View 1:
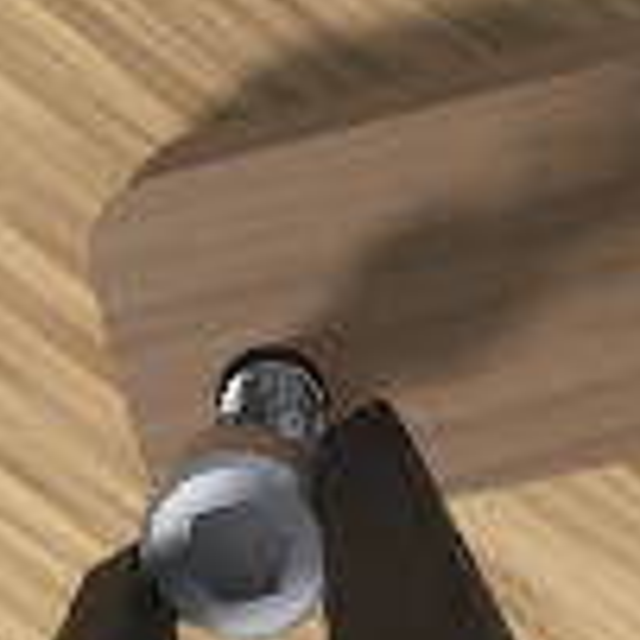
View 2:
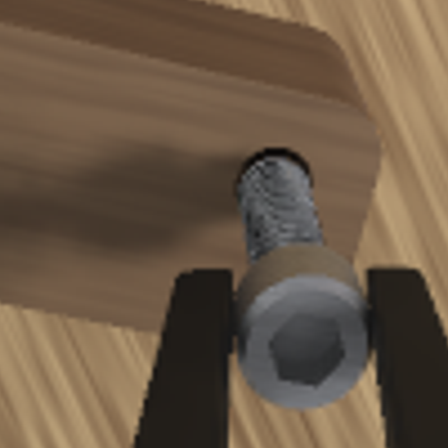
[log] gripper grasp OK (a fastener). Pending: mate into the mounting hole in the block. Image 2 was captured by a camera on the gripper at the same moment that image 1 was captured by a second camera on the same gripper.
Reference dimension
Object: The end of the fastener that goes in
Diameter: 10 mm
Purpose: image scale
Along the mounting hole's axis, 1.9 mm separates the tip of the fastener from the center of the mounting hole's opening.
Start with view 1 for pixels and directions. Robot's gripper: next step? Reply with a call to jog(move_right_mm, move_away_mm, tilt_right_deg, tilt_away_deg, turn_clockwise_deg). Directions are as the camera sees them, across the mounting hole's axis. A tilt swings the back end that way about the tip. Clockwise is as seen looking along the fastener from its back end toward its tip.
jog(-0.5, -0.1, 0, 0, 0)
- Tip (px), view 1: (274, 408)
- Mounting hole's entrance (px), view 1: (272, 399)
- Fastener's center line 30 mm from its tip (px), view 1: (239, 544)
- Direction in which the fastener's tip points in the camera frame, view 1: [0.11, -0.16, 0.98]
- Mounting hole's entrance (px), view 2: (274, 185)
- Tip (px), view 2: (273, 190)
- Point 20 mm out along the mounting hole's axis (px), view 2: (293, 275)
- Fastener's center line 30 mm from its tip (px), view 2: (305, 339)
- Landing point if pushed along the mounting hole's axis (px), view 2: (272, 182)
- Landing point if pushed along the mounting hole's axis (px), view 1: (276, 401)
